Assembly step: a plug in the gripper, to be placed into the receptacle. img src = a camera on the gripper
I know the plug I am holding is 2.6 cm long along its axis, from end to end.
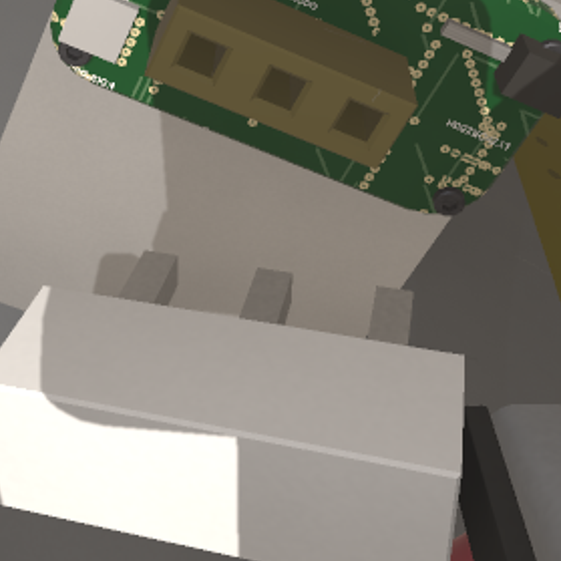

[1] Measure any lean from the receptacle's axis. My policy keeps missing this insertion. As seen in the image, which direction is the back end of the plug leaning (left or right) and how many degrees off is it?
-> Left, 11 degrees
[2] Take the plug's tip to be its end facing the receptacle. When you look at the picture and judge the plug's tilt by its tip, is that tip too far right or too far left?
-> The tip is too far right.
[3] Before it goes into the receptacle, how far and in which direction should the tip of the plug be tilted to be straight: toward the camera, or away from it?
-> 5° toward the camera
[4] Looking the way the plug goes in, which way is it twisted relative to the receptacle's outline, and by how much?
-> Counterclockwise, 25°
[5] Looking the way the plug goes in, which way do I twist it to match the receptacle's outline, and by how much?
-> Clockwise, 25°
